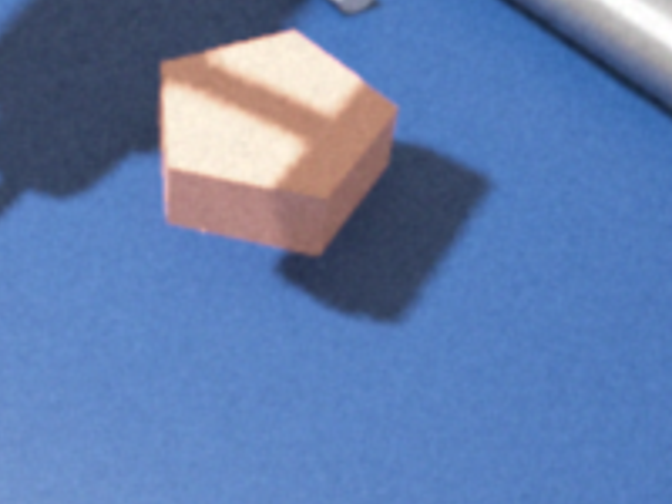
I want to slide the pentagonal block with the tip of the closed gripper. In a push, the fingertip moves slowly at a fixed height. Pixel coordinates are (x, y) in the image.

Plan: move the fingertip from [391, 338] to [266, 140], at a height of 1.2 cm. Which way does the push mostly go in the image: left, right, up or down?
up

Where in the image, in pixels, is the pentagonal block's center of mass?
[266, 139]

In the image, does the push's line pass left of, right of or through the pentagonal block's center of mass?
Through it

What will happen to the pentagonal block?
It slides along with almost no turn.
